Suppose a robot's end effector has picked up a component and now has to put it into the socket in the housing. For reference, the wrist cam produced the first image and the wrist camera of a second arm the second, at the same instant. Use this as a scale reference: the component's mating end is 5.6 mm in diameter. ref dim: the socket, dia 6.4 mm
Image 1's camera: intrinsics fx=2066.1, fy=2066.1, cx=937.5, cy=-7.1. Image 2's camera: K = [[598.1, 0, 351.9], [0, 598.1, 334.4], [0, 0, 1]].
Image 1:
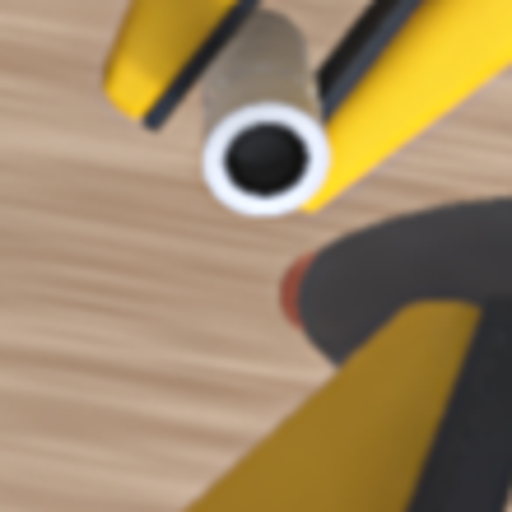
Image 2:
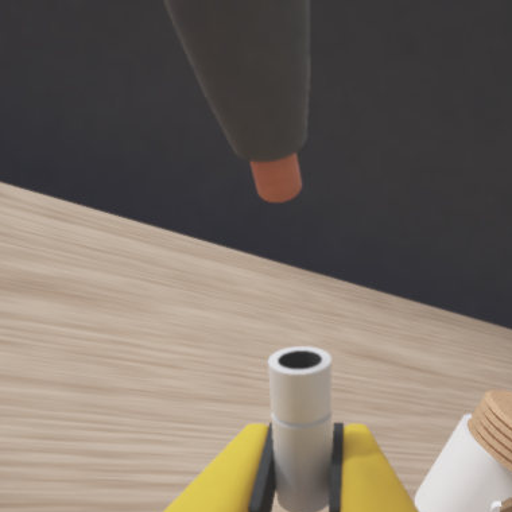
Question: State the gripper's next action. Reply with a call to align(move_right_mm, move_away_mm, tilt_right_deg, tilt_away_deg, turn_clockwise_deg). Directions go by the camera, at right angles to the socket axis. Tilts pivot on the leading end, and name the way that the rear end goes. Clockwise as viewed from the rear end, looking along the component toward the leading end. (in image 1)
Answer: align(-2.2, 0.2, -22, 18, 0)
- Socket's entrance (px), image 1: [266, 160]
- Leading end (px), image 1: [317, 291]
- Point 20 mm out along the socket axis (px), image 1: [279, 268]
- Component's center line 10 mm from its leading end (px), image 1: [381, 301]
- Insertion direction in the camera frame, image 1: [-0.34, -0.30, 0.89]
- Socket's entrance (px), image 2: [299, 359]
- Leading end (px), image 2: [279, 188]
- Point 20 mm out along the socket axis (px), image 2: [294, 224]
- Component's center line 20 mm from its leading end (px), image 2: [245, 28]
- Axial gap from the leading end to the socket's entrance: 25 mm
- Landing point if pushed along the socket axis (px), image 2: [288, 364]
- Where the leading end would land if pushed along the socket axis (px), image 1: [296, 153]

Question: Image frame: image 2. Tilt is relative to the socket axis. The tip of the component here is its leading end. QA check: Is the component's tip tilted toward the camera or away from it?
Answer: The tip is tilted 27° away from the camera.

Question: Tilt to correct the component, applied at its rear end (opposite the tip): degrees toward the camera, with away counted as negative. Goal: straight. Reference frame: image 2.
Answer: -27°

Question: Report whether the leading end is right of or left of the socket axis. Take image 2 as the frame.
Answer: Left
